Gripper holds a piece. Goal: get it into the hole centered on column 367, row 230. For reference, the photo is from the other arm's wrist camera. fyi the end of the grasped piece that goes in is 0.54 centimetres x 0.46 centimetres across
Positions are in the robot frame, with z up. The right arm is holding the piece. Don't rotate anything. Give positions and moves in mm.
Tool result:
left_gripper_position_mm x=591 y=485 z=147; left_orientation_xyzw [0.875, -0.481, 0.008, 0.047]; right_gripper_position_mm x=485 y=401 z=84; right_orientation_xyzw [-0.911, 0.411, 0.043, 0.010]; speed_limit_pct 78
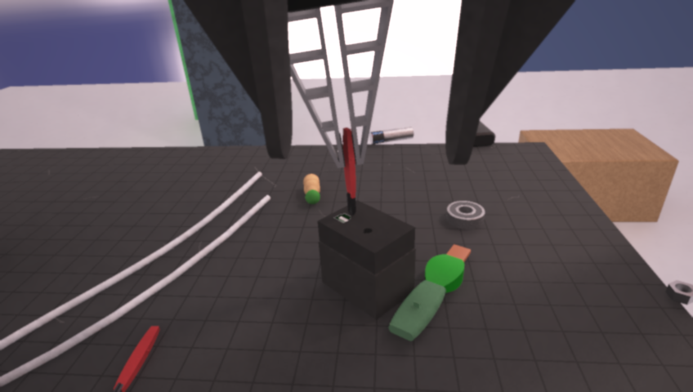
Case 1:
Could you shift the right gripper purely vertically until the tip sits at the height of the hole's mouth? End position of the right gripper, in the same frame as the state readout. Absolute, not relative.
x=485 y=401 z=83
